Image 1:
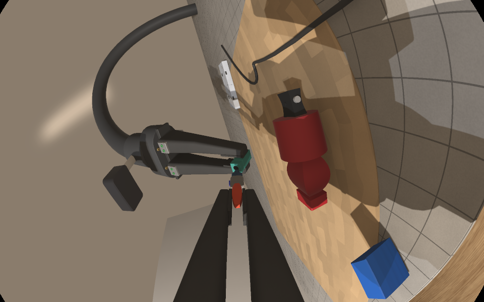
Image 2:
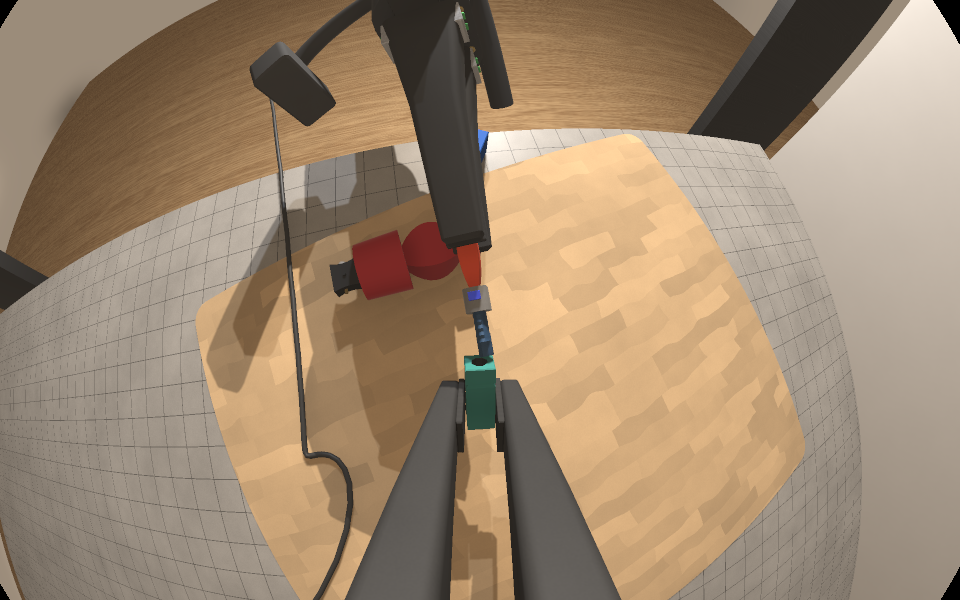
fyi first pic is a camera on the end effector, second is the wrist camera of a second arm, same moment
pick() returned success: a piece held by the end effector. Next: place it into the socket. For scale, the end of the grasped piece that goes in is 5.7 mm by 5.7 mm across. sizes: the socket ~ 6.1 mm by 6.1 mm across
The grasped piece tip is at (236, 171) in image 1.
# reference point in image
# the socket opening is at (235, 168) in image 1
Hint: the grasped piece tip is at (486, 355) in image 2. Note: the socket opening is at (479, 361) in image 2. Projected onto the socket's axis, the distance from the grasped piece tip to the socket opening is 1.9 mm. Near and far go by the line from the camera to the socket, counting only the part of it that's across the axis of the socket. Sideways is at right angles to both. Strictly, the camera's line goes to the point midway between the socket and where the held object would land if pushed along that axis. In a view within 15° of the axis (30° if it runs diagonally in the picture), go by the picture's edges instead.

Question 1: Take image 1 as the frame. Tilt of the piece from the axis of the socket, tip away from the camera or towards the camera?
away
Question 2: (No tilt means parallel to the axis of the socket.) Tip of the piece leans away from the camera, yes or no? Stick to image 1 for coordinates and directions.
Yes
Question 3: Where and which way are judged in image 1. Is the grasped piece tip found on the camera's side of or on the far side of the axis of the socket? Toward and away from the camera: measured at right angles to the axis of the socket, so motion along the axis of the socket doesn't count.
far side
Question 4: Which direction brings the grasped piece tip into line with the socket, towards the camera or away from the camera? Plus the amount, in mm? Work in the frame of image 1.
towards, 1.6 mm
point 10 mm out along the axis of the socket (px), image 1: (232, 173)
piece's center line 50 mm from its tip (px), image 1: (237, 198)
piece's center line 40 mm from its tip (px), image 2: (470, 260)
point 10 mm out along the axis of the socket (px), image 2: (479, 339)
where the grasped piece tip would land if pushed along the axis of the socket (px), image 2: (486, 359)
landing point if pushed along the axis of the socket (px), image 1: (237, 170)
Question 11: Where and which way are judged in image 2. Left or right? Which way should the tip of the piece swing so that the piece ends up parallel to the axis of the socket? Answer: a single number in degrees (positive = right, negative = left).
-9
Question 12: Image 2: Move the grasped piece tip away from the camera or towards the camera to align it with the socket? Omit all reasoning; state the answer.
towards
